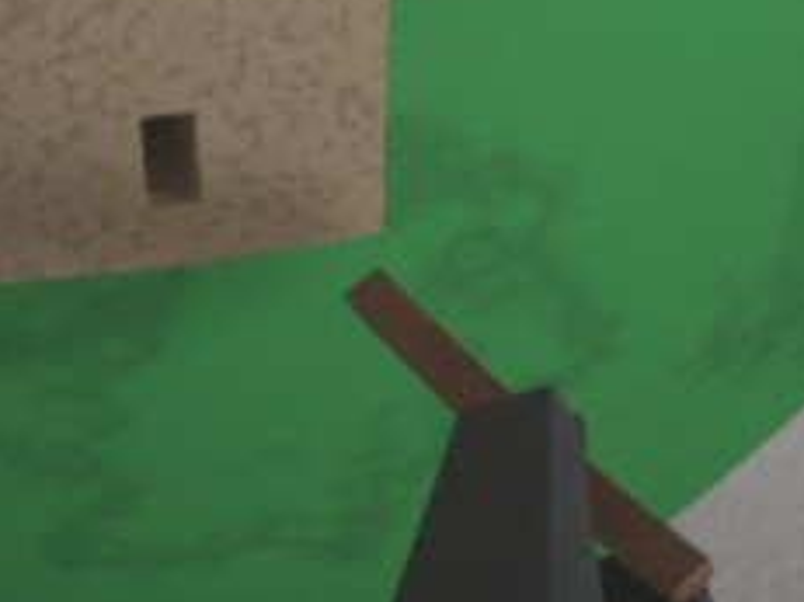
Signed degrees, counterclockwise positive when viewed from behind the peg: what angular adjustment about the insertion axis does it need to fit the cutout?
-24
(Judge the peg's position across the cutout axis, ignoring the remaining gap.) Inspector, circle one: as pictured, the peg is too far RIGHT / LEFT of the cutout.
Right
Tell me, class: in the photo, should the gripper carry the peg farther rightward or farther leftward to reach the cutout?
It should carry it farther leftward.
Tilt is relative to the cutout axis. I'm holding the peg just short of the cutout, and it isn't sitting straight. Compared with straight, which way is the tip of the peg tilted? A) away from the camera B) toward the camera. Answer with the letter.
B
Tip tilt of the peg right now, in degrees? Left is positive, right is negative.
+16°
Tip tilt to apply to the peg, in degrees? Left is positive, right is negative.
-16°
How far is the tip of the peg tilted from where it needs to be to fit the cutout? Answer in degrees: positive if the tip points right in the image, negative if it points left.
-16°
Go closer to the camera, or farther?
Closer.
